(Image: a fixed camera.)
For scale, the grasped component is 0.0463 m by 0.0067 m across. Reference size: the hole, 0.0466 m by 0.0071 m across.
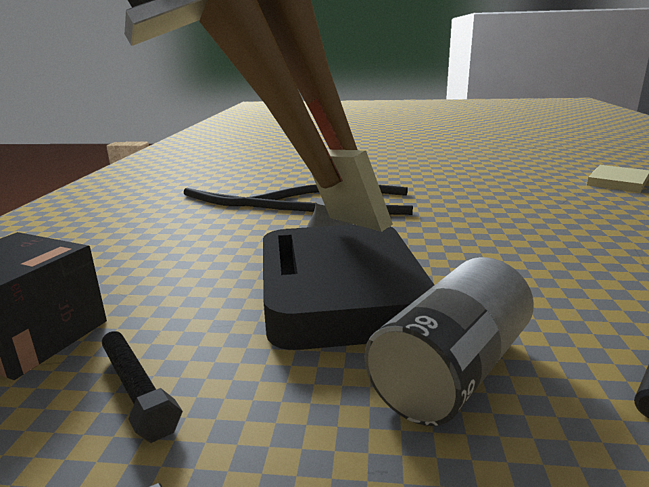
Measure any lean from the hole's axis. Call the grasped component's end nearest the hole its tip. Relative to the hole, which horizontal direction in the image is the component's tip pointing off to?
Right

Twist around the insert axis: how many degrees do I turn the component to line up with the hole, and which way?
24°, clockwise

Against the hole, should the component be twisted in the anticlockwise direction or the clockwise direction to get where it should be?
clockwise

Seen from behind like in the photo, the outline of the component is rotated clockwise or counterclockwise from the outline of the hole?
counterclockwise

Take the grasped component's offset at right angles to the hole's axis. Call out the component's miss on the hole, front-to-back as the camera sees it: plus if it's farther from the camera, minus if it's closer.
+11.1 mm

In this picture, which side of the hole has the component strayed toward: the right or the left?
It has strayed toward the right.
